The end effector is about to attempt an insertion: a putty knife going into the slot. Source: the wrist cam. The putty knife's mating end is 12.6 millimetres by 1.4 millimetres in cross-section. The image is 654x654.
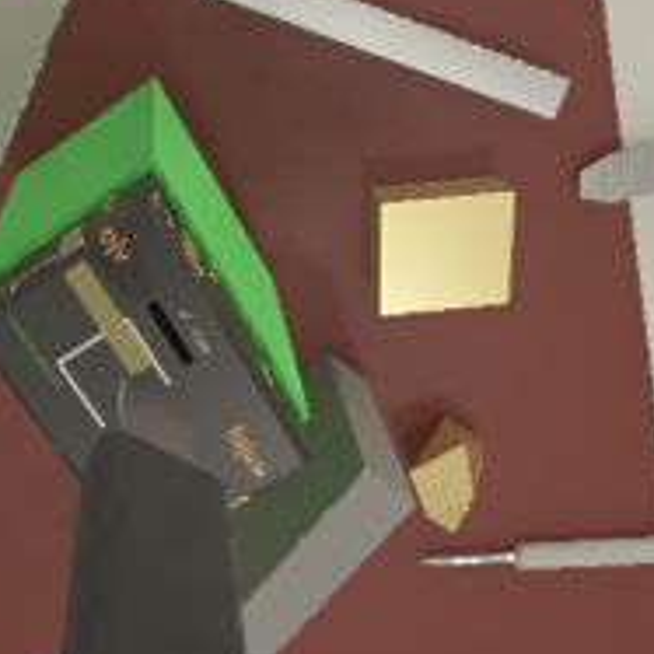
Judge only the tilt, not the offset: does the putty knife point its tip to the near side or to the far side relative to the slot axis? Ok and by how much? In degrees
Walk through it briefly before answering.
If it were straight, the putty knife would be seen about 19° from end-on
It's seen about 19° from end-on
Its rear end leans 19 - 19 = 0°
=> 0°
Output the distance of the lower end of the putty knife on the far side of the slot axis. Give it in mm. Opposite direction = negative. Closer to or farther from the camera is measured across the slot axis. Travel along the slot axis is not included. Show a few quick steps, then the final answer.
Tip at [155, 381], slot at [170, 333]
Gap along the axis ≈ 21.0 mm
Pushed straight in, it lands at [155, 342]
Its miss has a component of 9.1 px to the far side
Scale that way ≈ 5.36 px/mm
Offset = 9.1 / 5.36 = 1.7 mm
=> 1.7
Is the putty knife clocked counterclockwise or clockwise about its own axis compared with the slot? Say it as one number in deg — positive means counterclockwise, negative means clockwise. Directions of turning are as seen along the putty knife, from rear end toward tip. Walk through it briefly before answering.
Across its tip, its midline runs from [139, 373] to [171, 390]
Matched to the slot, that would run from [145, 366] to [165, 396]
So it's rolled about 28° counterclockwise
=> 28
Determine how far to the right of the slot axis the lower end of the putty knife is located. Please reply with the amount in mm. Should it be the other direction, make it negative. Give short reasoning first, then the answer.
Tip at [155, 381], slot at [170, 333]
Gap along the axis ≈ 21.0 mm
Pushed straight in, it lands at [155, 342]
Its miss has a component of 15.2 px left
Scale that way ≈ 5.39 px/mm
Offset = 15.2 / 5.39 = 2.8 mm
=> -2.8
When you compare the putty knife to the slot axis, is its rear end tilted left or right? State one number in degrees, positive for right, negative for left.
0
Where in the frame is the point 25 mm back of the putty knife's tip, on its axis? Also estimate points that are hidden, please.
[155, 437]
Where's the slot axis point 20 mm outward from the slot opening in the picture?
[171, 369]
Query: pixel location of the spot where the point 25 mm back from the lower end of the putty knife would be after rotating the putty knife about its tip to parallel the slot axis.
[155, 437]
